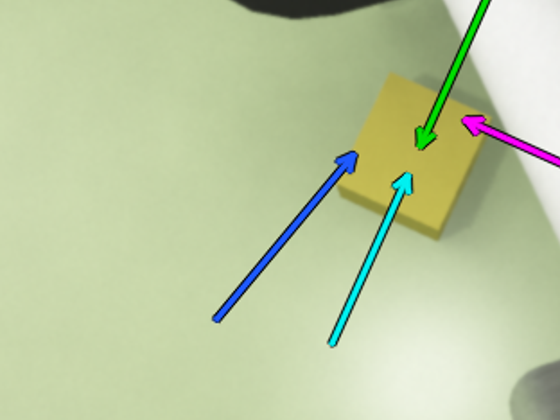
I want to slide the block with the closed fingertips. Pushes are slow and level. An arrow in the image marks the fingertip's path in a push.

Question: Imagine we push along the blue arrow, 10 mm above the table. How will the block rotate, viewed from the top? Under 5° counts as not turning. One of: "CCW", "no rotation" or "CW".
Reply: CW
